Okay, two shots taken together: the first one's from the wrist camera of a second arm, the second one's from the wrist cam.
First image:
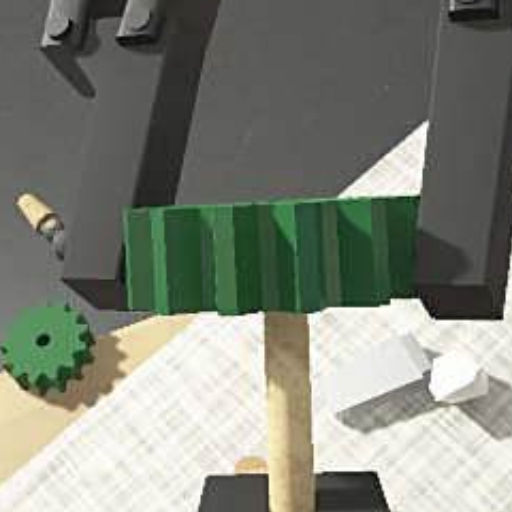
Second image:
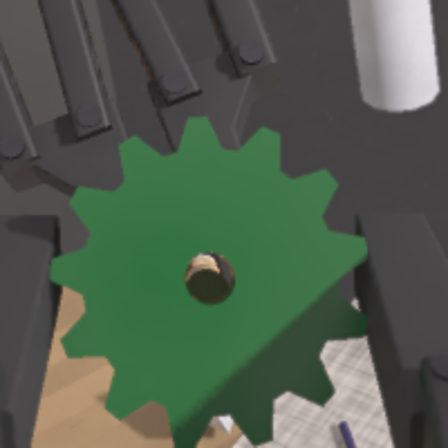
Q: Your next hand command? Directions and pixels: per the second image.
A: Move the held gear 2.2 mm down in the image. Then guide it straight on.

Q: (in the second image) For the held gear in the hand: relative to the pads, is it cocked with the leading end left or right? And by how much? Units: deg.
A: 2 deg left
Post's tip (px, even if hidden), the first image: (285, 306)
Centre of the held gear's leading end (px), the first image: (279, 298)
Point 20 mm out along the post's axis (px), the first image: (280, 170)
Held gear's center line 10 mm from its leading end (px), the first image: (275, 229)
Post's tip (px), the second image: (207, 292)
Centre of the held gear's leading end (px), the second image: (207, 276)
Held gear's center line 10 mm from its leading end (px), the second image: (209, 278)
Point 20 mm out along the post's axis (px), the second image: (208, 297)
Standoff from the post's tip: 1.5 mm
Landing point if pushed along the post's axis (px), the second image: (206, 276)
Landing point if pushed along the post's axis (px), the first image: (279, 308)
